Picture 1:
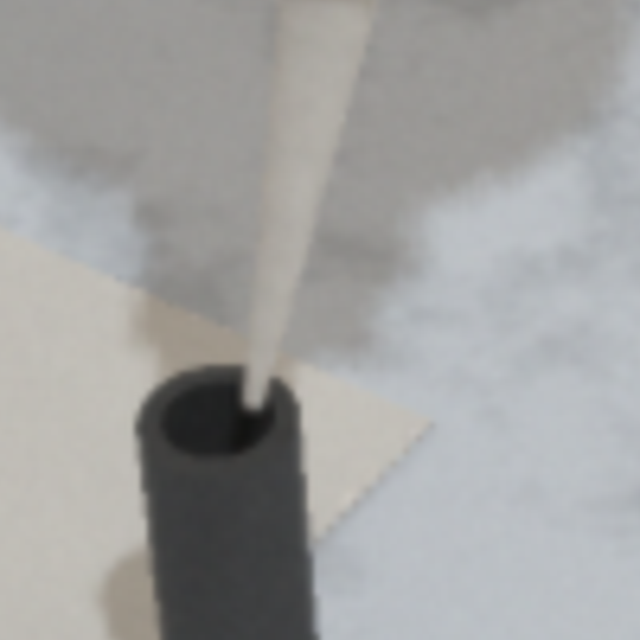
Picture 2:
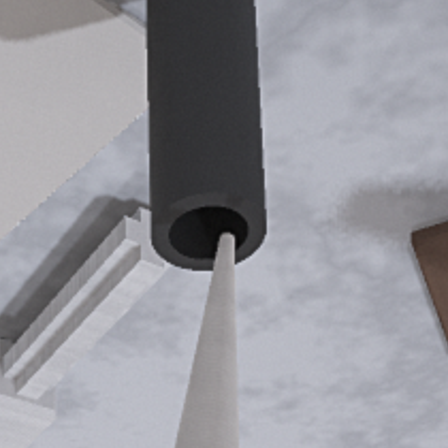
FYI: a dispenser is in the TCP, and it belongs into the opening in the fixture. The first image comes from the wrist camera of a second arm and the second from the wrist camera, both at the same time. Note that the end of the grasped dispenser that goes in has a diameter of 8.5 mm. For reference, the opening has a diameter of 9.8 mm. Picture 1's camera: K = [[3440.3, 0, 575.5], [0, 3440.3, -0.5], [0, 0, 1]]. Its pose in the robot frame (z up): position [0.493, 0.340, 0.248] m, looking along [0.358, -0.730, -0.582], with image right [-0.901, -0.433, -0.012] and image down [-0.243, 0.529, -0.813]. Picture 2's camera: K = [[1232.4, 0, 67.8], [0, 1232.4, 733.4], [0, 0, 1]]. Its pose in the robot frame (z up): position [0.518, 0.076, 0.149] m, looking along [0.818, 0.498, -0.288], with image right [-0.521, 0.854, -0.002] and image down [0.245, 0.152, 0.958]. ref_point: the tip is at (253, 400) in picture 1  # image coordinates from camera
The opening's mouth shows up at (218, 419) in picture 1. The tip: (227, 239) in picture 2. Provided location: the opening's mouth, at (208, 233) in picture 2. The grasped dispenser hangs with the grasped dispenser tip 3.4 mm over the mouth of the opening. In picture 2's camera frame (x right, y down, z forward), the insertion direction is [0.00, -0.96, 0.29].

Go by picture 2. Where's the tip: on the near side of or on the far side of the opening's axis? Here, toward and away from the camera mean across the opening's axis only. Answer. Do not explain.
near side
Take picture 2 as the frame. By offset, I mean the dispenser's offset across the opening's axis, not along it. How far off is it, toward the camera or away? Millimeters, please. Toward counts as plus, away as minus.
+2.9 mm
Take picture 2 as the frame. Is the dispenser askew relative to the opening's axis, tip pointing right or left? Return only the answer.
right
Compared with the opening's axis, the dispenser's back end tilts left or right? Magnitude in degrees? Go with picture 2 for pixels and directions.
left, 5 degrees
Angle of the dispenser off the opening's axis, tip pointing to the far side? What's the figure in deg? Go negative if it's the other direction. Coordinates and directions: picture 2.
14
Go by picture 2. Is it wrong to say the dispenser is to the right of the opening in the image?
No
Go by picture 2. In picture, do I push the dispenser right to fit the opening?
No
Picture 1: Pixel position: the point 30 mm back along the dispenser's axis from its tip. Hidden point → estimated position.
(310, 96)
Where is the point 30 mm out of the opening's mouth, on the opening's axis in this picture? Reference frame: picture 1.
(191, 143)
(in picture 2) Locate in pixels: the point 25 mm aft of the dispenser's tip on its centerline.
(212, 391)
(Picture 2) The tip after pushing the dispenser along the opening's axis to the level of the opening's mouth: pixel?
(226, 215)
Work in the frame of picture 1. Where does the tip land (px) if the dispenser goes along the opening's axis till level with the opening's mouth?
(255, 430)
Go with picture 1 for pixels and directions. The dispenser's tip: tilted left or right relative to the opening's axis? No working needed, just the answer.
left
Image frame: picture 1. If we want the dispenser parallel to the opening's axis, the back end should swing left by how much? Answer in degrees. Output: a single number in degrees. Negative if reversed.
13
